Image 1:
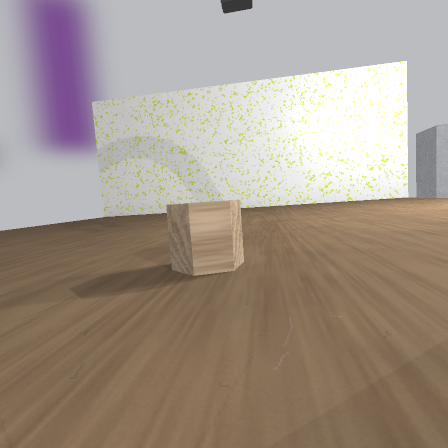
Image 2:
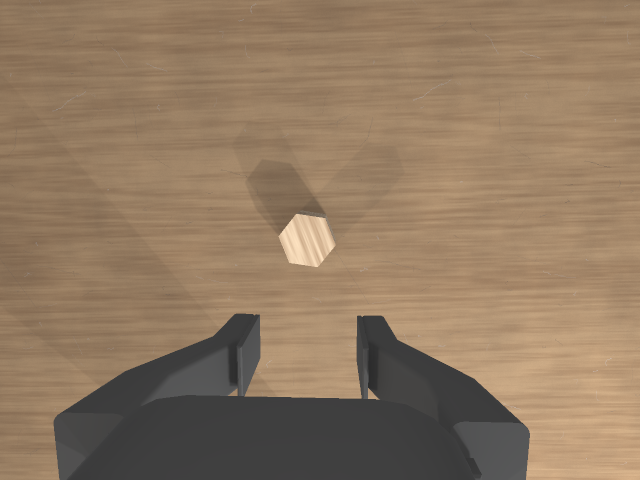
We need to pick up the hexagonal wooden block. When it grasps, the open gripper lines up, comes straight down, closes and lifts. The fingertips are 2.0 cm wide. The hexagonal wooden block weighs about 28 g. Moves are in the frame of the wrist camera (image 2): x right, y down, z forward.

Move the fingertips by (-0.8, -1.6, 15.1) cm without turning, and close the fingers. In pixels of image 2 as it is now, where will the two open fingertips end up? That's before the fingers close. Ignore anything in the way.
(279, 271) and (329, 271)

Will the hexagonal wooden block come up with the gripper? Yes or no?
No

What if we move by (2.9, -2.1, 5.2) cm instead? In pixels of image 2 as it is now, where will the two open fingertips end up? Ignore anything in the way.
(324, 275) and (398, 276)

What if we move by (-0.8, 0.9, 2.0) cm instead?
(251, 343) and (336, 344)
